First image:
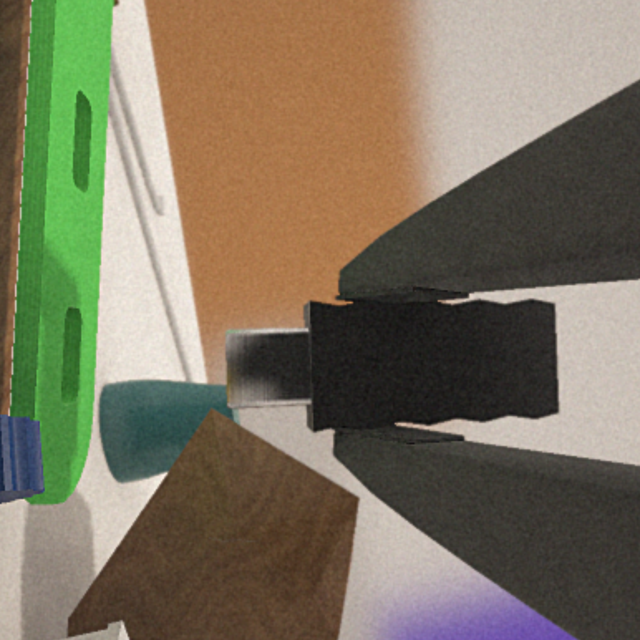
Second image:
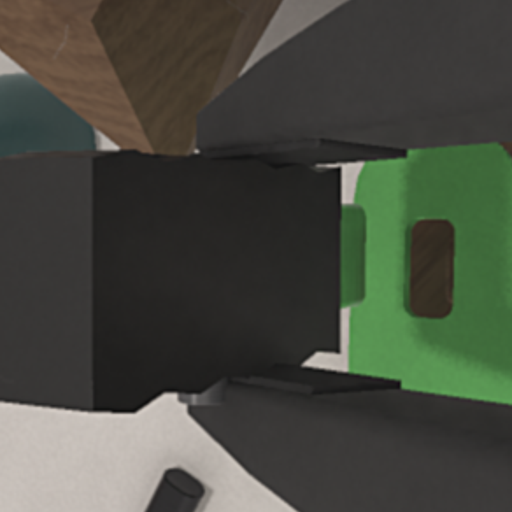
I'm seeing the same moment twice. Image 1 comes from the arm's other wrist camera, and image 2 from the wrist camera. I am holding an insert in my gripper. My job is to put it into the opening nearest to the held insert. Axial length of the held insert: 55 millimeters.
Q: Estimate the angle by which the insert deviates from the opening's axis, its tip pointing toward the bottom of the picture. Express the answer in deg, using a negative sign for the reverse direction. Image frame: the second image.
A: -3.7
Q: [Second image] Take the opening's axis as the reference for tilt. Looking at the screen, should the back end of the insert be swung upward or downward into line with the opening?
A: upward
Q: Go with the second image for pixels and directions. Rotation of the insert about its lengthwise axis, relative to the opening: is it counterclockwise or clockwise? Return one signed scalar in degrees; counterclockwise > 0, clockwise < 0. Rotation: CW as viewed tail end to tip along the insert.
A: 0.1
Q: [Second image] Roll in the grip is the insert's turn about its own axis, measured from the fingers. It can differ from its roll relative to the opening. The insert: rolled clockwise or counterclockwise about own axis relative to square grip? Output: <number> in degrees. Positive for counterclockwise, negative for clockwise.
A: -0.1
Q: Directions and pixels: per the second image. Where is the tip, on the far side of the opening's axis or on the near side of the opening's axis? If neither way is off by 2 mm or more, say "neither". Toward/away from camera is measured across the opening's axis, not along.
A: far side
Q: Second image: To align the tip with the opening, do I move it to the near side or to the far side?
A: near side
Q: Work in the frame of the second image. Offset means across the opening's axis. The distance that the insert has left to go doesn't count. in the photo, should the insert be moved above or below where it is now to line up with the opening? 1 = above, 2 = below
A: 2
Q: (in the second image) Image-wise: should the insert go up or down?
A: Down
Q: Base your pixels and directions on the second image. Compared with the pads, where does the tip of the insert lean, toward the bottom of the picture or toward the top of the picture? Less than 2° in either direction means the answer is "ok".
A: up
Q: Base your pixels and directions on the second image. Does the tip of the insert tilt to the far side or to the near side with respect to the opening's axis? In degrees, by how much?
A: 4.6° to the near side
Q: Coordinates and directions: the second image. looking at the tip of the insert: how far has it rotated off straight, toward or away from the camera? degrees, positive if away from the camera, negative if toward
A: -4.6°
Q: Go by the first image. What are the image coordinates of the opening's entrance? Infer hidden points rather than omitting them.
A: (71, 355)
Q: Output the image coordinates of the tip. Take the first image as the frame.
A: (226, 369)
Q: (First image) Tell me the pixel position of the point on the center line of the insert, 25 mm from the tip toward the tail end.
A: (381, 363)
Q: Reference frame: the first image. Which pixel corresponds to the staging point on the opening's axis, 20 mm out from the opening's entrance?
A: (214, 360)
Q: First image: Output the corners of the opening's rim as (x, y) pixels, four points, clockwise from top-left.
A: (65, 305), (82, 309), (77, 403), (60, 406)
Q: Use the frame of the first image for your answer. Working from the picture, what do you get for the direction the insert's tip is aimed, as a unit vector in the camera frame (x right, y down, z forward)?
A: [-0.97, 0.02, -0.25]
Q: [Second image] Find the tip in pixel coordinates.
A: (346, 254)
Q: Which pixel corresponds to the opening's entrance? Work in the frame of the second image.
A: (428, 268)
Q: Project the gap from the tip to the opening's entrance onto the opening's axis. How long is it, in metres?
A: 0.0214 m
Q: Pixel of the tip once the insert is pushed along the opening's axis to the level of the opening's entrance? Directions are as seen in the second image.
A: (398, 257)
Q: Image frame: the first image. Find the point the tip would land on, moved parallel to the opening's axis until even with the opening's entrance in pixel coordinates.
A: (81, 364)
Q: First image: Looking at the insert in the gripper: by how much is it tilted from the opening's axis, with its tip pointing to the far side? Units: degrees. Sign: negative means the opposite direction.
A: -4.6
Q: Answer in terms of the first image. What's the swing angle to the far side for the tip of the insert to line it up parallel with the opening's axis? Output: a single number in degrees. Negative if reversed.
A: 4.6
